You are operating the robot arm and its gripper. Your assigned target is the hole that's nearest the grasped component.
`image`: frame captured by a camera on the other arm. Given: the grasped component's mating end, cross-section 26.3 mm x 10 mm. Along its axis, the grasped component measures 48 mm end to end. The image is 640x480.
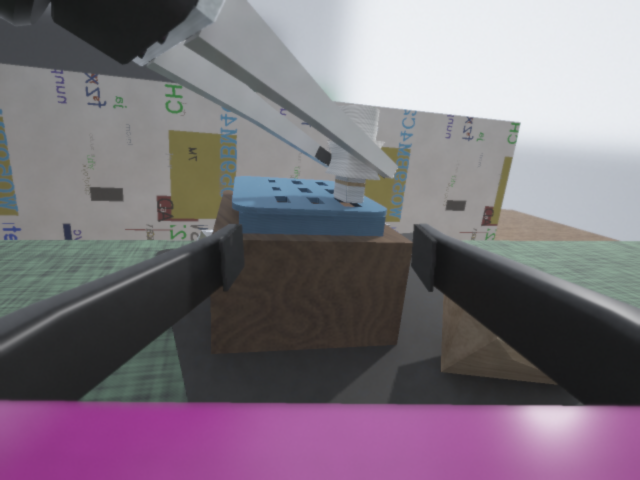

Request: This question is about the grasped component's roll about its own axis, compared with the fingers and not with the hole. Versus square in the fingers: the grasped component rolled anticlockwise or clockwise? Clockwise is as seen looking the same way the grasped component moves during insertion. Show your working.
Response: Across its leading end, its midline runs from (339, 199) to (355, 200)
Square in the fingers, that would run from (340, 199) to (353, 200)
So it's rolled about 24° clockwise
=> Clockwise
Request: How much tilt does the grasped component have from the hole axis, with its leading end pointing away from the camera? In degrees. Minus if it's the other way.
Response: -4
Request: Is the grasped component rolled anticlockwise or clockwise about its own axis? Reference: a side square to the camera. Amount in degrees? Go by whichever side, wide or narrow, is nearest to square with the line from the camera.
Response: 17 degrees anticlockwise
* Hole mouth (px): (347, 201)
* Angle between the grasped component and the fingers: 66 degrees
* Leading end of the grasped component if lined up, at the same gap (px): (347, 200)
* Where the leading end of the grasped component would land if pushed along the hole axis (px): (347, 201)
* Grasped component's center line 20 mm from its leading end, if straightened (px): (351, 163)
